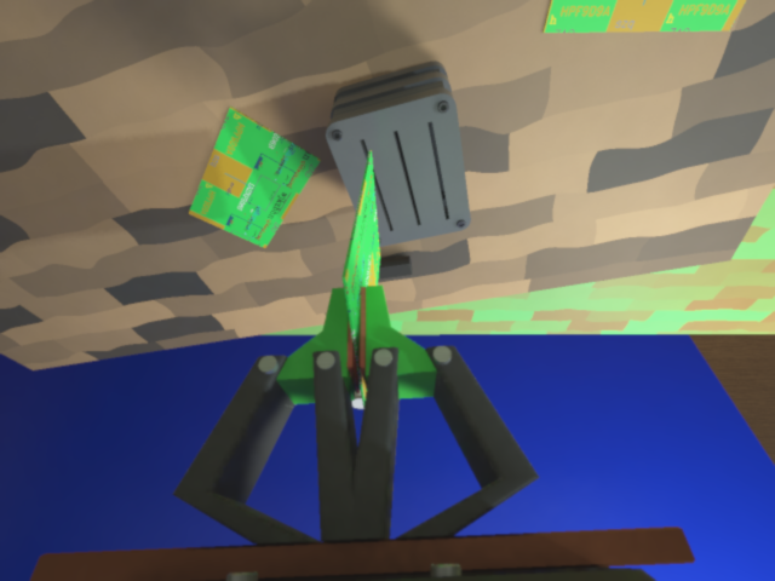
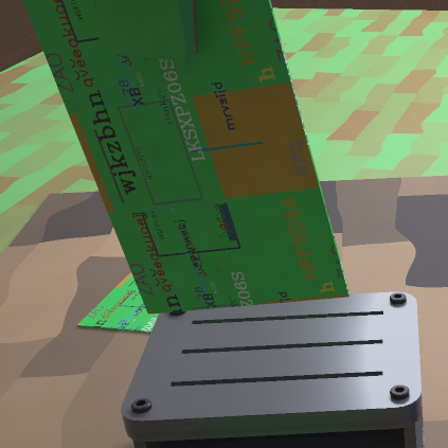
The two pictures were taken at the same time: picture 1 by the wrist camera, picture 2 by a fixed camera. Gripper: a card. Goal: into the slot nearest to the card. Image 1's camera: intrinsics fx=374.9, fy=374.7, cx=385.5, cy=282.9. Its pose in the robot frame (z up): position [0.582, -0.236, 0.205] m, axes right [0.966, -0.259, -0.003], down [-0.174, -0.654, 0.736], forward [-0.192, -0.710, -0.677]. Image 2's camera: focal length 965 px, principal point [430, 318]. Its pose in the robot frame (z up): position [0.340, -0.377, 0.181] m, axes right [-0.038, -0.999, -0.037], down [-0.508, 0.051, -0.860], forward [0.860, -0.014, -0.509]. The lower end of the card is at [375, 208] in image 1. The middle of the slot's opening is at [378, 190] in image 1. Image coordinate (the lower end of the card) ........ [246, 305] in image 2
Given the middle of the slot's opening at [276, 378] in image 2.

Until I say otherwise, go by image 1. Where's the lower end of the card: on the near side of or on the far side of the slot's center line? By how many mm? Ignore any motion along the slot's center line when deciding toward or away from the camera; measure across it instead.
Near side, 5 mm

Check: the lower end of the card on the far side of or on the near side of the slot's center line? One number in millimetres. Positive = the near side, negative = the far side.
5

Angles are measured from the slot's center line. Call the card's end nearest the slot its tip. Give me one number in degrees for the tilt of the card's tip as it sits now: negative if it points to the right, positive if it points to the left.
-2.6°

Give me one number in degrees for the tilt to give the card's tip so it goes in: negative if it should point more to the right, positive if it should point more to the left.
+2.6°

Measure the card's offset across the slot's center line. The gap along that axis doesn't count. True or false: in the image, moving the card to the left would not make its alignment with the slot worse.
False

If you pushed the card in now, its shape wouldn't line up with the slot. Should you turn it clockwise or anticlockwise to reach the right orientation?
Turn it anticlockwise.

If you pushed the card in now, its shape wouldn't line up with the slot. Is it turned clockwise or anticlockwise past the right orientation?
It's turned clockwise past it.

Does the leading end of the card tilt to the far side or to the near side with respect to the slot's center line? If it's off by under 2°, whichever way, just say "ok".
Far side

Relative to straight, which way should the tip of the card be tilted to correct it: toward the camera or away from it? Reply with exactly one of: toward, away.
toward
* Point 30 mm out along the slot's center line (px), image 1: [377, 227]
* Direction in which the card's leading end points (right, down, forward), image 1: [0.04, -0.63, 0.78]
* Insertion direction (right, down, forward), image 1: [0.00, -0.74, 0.68]
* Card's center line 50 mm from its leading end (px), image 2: [182, 114]
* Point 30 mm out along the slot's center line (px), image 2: [262, 277]
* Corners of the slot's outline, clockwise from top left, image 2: [172, 382], [381, 371], [381, 375], [170, 386]
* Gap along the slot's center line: 22 mm
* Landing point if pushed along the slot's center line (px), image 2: [258, 379]
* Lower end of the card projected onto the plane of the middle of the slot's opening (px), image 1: [376, 181]

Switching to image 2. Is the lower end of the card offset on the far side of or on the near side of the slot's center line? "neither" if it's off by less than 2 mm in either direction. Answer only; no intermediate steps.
neither

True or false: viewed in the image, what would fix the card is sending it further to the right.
True
